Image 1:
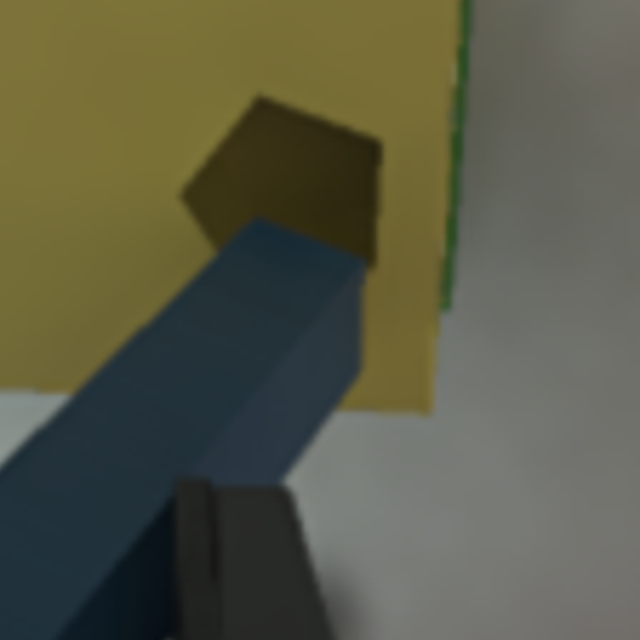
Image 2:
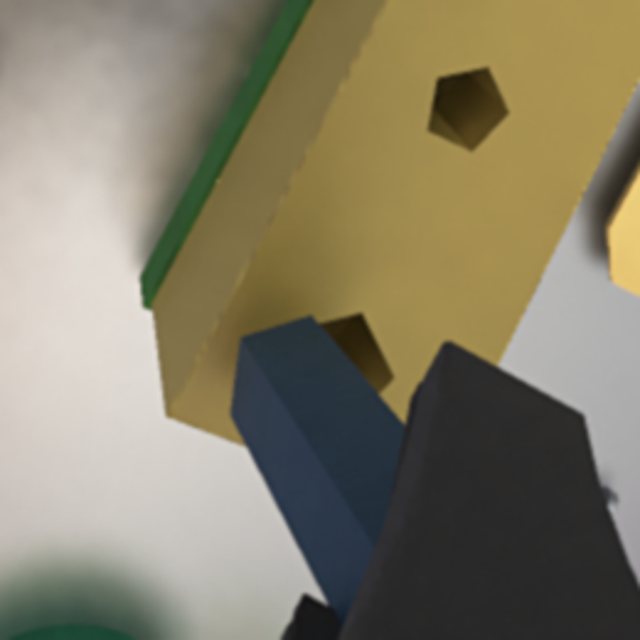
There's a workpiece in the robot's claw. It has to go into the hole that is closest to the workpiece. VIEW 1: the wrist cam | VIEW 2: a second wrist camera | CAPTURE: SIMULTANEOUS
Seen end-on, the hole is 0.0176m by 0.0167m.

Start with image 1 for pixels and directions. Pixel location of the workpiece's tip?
(283, 311)
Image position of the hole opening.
(288, 200)
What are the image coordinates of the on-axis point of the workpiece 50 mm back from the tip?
(113, 506)
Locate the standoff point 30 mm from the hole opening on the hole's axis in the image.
(258, 294)
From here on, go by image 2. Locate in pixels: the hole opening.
(330, 374)
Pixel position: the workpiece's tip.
(284, 375)
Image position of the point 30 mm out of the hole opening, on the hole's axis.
(374, 490)
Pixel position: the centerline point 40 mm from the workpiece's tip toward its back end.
(363, 491)
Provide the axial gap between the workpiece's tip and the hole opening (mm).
6 mm
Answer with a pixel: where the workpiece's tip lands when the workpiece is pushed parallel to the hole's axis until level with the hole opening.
(278, 356)
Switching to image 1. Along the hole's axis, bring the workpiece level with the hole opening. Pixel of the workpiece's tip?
(288, 293)
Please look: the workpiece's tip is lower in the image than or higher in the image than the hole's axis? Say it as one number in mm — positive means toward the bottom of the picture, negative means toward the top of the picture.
+8
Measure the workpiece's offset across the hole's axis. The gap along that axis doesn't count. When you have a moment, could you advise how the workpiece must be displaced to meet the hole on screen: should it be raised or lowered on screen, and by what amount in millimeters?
Raised, 8 mm
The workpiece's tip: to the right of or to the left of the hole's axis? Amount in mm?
0 mm
